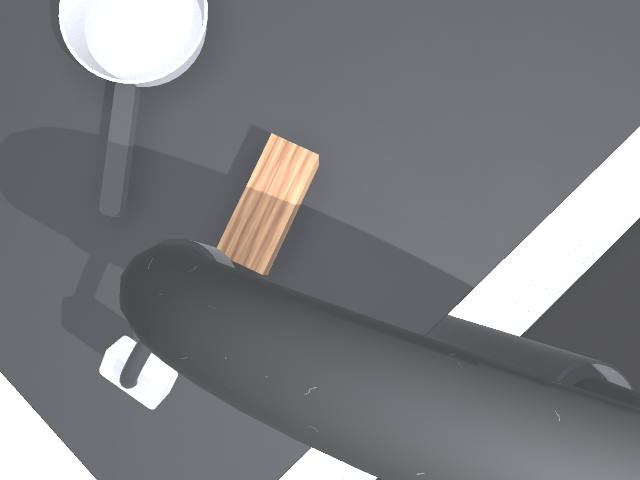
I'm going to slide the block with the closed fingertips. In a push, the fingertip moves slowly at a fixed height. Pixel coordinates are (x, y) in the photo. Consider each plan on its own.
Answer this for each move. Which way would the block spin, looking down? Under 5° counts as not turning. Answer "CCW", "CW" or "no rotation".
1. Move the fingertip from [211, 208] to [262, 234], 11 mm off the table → CCW
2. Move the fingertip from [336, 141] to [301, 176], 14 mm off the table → no rotation
